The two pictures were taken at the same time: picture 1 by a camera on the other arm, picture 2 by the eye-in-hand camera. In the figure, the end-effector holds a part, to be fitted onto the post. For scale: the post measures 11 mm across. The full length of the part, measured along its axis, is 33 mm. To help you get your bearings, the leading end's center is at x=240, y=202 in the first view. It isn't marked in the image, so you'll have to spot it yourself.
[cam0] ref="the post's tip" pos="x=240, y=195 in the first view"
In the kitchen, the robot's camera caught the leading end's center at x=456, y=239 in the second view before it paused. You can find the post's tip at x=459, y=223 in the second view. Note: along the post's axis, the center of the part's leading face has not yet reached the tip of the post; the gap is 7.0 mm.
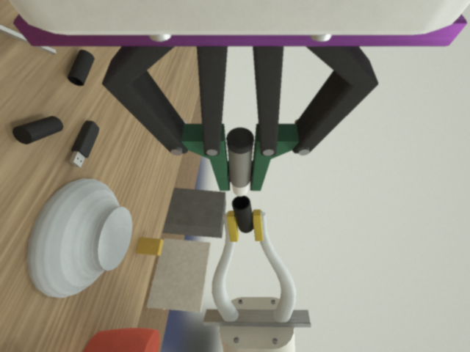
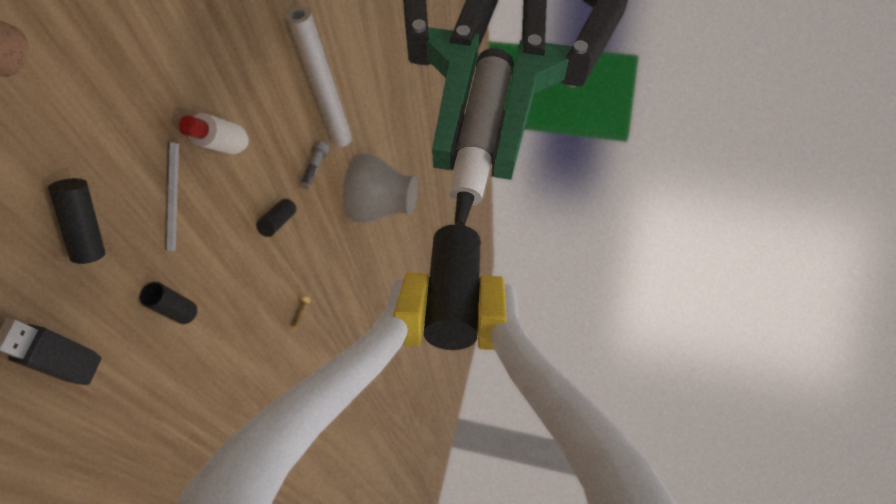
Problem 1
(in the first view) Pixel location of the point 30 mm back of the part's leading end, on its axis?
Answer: x=245, y=224

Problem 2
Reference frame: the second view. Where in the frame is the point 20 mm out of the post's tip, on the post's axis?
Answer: x=446, y=284

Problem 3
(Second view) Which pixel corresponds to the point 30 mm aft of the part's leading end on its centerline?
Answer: x=451, y=327

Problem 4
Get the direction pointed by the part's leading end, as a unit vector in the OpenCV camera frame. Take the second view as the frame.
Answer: [0.07, -0.76, 0.65]

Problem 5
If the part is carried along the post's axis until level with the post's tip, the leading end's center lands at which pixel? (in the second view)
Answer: x=461, y=219

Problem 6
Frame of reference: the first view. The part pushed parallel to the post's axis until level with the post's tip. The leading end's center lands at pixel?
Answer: x=241, y=198

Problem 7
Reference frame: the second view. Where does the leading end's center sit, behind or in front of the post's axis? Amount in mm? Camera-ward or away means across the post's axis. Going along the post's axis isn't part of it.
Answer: In front, 2.8 mm

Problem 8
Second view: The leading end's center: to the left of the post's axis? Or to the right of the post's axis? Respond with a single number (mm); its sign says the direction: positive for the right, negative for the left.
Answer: 0.3

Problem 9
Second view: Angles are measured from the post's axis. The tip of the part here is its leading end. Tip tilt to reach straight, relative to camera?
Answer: 15° toward the camera.

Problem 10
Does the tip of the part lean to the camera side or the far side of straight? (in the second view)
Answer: It leans to the far side, by 15°.

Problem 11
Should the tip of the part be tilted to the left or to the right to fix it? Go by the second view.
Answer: The tip should be tilted to the right.

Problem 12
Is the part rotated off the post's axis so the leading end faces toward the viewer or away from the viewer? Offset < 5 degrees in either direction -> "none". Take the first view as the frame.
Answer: Away

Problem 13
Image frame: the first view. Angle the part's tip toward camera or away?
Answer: toward

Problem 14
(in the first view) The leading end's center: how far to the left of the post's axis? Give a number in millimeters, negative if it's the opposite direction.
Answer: -0.6
